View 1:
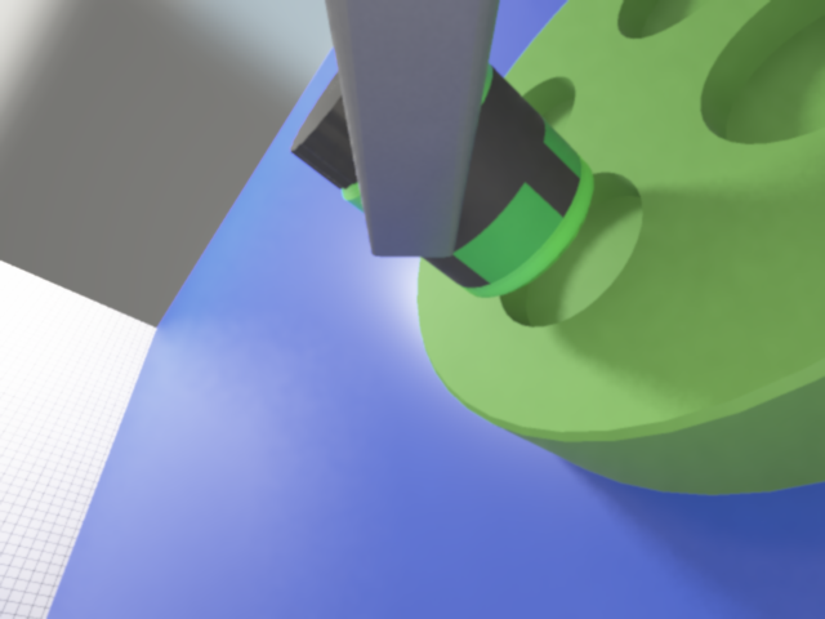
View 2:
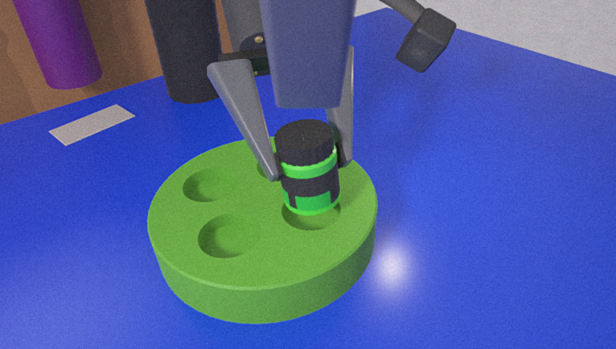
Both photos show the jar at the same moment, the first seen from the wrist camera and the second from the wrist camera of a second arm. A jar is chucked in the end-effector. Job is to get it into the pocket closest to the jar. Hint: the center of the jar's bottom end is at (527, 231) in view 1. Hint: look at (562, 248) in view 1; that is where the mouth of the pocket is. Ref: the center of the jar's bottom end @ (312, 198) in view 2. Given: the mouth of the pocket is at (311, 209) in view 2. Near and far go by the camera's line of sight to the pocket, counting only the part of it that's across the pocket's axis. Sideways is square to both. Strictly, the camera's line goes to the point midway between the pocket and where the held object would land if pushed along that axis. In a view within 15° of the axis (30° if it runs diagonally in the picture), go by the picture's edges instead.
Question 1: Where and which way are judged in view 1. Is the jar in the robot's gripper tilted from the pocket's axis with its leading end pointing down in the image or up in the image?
down
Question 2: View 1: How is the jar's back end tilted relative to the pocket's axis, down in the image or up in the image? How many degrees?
up, 4°
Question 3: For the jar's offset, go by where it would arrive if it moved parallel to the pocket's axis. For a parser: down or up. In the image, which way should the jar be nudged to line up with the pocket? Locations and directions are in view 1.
up
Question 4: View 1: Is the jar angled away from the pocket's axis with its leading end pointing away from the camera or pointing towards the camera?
towards
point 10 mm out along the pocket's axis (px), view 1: (534, 227)
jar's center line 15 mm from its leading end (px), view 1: (482, 192)
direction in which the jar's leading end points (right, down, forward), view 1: [0.75, 0.52, 0.42]
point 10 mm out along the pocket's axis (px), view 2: (310, 198)
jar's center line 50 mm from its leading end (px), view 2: (303, 137)
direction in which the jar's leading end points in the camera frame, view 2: [0.12, 0.79, 0.59]
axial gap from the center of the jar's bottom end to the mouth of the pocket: 11.1 mm
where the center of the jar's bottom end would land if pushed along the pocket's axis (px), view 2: (313, 210)
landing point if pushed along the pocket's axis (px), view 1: (558, 254)
